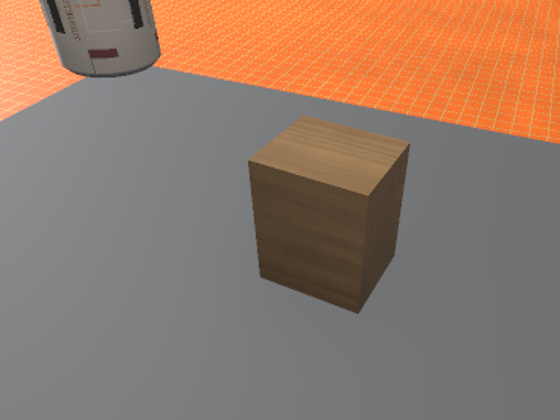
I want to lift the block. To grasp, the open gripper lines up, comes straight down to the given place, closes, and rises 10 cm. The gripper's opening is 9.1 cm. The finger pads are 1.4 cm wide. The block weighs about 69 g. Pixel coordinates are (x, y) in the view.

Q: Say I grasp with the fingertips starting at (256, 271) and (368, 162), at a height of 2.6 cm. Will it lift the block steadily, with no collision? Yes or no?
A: Yes
